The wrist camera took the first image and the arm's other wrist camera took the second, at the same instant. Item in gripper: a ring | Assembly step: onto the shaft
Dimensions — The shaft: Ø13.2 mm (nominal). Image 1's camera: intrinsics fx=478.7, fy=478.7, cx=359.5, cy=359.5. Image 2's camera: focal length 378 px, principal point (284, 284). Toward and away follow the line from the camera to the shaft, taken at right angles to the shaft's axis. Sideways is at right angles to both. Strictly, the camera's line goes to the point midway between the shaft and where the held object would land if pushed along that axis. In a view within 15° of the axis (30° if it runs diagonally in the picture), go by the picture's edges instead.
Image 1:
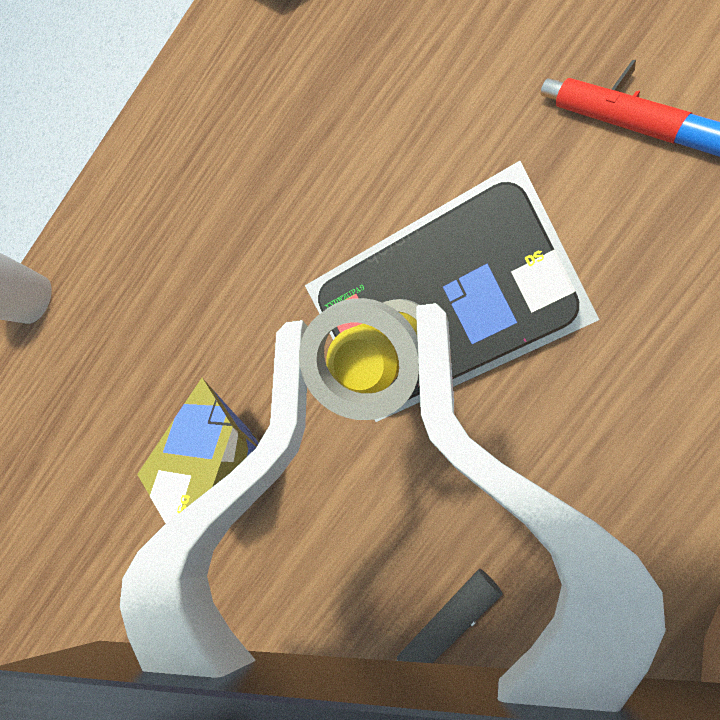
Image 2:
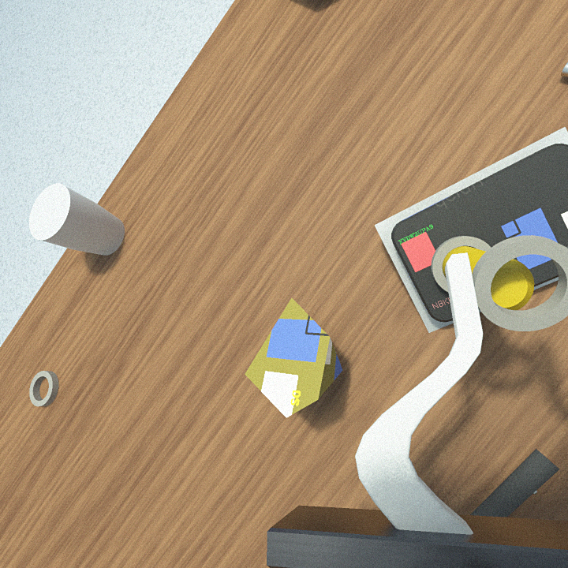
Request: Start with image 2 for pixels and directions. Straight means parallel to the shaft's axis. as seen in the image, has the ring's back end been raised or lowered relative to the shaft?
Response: it's been lowered.
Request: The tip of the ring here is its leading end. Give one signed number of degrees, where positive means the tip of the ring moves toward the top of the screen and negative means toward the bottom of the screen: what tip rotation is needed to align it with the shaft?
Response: -9
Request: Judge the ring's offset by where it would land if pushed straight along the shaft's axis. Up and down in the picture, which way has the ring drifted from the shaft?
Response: Up
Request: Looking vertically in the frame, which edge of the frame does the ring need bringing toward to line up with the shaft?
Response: The bottom edge
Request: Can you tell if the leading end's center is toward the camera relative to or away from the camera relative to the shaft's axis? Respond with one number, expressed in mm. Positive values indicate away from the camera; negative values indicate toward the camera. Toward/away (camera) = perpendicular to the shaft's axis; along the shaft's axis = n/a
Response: 1
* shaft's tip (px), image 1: (358, 364)
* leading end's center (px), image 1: (363, 356)
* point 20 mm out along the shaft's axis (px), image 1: (322, 389)
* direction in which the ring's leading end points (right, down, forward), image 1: [0.24, -0.32, 0.92]
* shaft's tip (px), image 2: (504, 287)
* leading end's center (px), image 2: (521, 280)
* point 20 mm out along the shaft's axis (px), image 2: (541, 307)
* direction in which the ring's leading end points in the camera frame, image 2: [0.24, -0.32, 0.92]
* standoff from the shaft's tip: 4 mm
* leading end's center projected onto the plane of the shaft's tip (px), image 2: (514, 278)
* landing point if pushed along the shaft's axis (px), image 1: (368, 352)
